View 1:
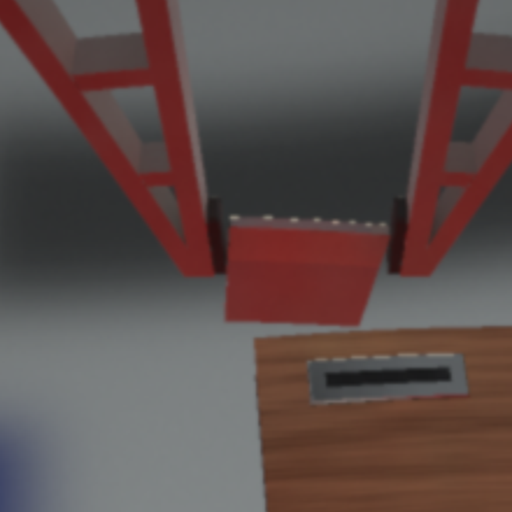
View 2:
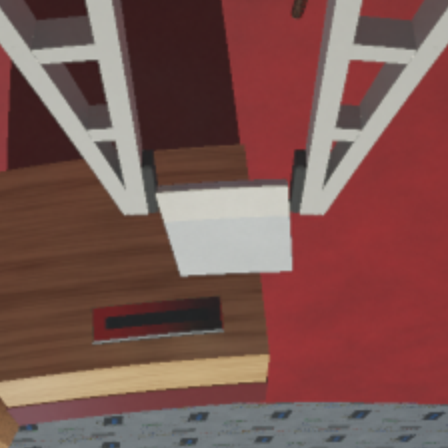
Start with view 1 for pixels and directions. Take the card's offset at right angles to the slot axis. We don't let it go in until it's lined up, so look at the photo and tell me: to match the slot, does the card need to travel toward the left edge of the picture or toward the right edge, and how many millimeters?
Toward the right edge, 18.9 mm

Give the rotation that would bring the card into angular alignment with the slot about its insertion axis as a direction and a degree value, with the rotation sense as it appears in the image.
anticlockwise 5 deg

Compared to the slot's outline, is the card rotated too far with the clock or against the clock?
with

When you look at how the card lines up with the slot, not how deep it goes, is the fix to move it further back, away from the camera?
Yes

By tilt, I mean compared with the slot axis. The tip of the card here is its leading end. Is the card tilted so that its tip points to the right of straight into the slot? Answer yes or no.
no

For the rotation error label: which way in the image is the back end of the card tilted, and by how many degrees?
Right, 6°

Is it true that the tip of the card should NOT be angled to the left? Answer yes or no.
yes
